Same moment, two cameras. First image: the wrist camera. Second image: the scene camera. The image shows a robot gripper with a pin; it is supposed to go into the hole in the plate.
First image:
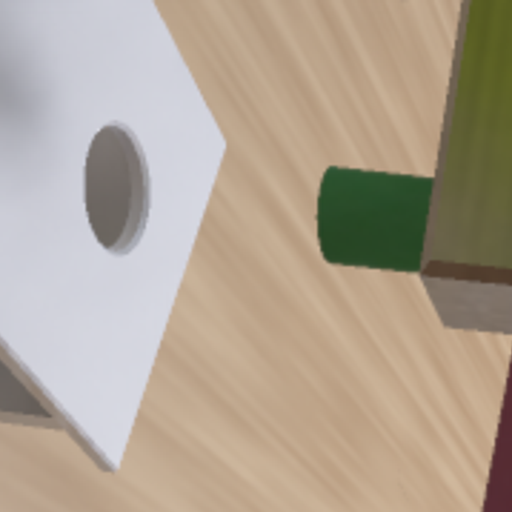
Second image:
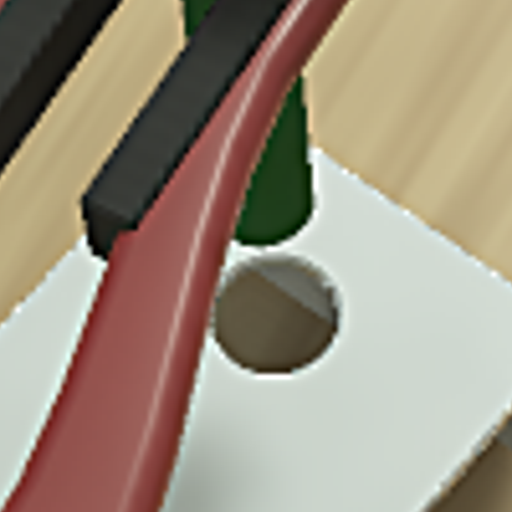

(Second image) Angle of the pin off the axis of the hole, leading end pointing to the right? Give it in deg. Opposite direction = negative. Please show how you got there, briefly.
Leading end at [261, 202]
10 mm back along its center line: [254, 145]
If it were straight, that would be at [255, 151]
The difference has a component of 0.1 px to the left
At about 10.53 px/mm, that's 0.1 / 10.53 = 0.0 mm
Its rear end leans asin(0.0 / 10) = 0° that way
Answer: 0
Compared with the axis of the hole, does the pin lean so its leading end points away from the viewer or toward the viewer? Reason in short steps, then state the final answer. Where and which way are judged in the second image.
If it were straight, the pin would be seen about 29° from end-on
It's seen about 33° from end-on
Its rear end leans 33 - 29 = 4° away from the viewer, so its leading end points toward the viewer
Answer: toward
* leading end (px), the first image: [331, 215]
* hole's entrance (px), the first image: [118, 189]
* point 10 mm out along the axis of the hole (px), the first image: [206, 200]
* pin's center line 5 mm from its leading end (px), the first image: [376, 220]
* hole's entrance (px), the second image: [274, 314]
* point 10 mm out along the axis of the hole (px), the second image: [269, 269]
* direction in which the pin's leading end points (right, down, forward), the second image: [-0.03, 0.45, 0.89]
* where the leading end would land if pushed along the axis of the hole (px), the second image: [273, 314]
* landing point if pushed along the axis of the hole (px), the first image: [118, 188]
